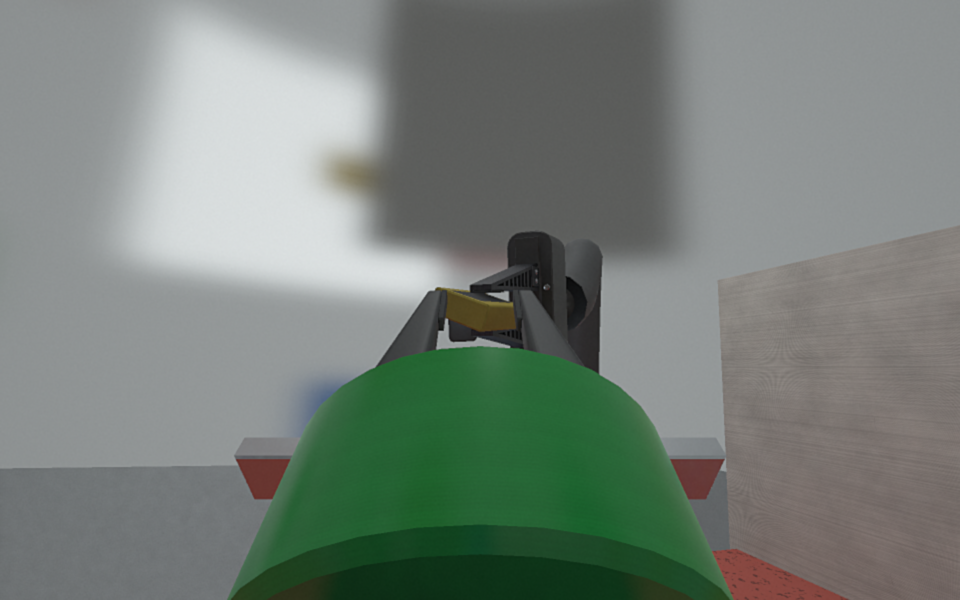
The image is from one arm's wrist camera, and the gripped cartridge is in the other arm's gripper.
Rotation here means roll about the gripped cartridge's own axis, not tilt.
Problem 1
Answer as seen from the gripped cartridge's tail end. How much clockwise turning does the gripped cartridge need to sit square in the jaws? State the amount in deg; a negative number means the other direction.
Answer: 18.9

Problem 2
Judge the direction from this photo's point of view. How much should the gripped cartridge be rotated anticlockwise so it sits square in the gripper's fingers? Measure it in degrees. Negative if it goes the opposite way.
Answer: 18.9
